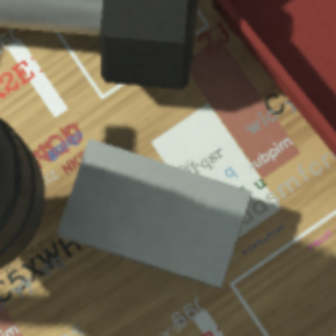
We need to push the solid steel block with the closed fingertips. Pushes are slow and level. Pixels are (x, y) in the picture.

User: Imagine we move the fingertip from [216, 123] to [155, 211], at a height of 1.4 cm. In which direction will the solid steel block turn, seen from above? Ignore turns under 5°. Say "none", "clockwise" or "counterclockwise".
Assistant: none
